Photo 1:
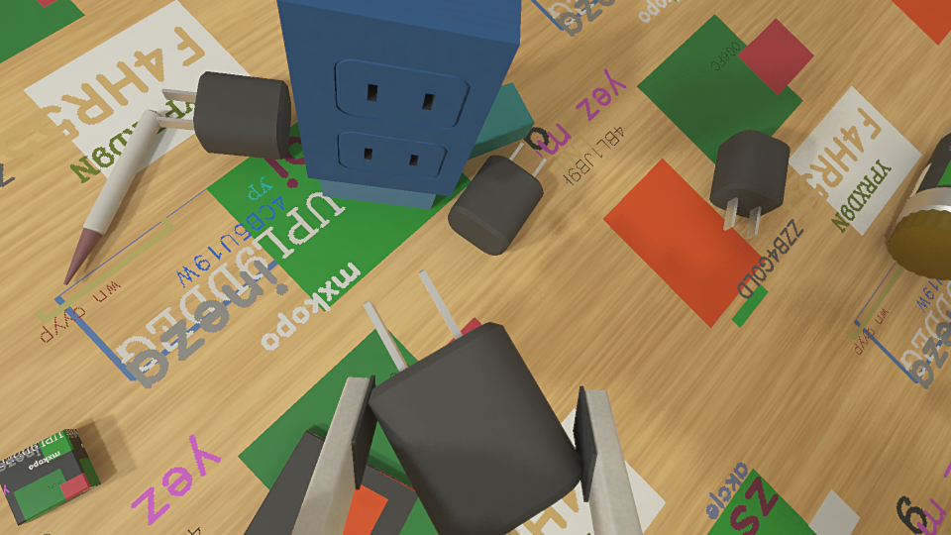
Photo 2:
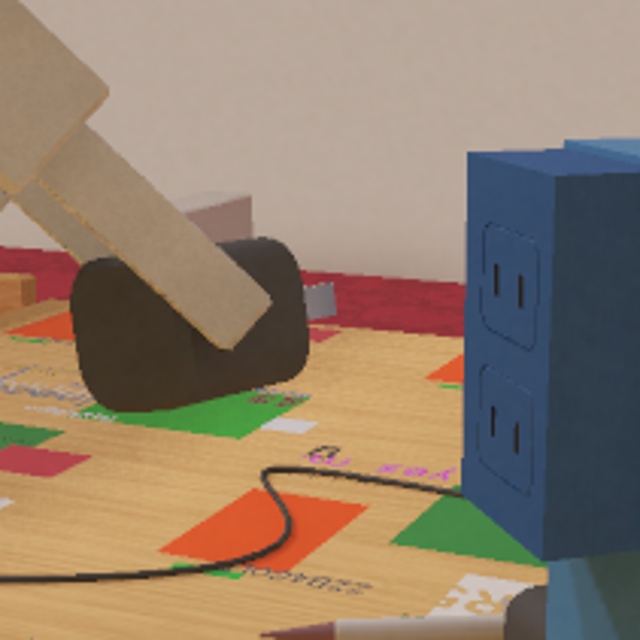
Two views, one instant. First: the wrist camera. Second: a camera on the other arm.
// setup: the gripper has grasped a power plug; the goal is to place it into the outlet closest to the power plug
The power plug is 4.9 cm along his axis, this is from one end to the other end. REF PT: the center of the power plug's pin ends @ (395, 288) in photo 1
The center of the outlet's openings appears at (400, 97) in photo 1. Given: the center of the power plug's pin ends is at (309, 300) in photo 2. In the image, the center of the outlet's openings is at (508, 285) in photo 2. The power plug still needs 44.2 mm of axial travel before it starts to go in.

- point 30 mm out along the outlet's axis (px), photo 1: (388, 222)
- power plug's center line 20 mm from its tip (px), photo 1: (442, 373)
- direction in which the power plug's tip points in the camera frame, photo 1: [-0.50, -0.85, 0.15]
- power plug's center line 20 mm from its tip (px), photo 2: (240, 313)
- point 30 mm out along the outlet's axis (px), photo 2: (372, 294)
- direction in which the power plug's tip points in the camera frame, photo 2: [0.63, -0.17, 0.76]
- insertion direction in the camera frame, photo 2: [0.95, -0.08, 0.29]
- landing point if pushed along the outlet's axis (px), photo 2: (513, 287)
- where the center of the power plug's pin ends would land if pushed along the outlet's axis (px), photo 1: (412, 99)

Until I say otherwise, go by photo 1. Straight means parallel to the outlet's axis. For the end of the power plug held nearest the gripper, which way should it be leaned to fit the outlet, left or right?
left

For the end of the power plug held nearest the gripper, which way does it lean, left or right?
right

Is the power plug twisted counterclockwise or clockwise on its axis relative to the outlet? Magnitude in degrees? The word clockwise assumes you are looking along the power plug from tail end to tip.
11.9° counterclockwise

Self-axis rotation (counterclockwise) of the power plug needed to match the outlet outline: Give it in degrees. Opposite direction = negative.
-11.9

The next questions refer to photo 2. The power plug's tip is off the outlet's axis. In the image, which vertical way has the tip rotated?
Up
